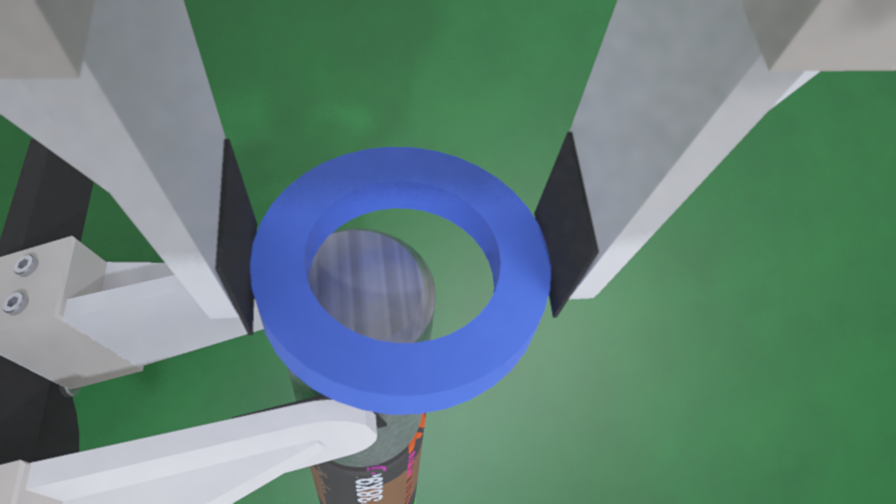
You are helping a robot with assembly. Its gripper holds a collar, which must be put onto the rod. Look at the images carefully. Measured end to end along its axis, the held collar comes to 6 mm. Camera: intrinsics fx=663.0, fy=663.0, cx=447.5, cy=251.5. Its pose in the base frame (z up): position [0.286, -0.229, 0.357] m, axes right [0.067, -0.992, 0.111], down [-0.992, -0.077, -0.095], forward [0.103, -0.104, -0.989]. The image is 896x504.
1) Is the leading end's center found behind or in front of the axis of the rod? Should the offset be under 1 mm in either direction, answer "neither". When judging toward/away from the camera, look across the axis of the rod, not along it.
in front
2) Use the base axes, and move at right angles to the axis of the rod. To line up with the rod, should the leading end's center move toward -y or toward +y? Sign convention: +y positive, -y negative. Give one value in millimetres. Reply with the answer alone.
7
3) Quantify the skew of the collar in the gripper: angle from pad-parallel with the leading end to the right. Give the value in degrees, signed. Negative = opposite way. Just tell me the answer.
-1
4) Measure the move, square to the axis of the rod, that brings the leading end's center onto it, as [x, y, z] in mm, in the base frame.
[2.2, 6.8, -1.7]
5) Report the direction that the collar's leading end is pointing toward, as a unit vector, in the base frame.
[-0.49, -0.04, -0.87]
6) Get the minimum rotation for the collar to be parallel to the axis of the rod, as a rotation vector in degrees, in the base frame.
[-1, 1, 0]
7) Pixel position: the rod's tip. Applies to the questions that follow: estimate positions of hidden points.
(354, 284)
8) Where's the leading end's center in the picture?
(402, 280)
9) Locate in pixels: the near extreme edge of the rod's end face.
(353, 346)
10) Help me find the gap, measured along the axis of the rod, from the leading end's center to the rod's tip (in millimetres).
6 mm
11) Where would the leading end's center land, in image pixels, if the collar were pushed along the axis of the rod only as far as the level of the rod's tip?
(401, 303)
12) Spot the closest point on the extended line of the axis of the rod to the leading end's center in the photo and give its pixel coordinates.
(352, 260)
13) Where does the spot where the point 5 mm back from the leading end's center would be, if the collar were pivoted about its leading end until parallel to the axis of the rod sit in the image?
(402, 258)
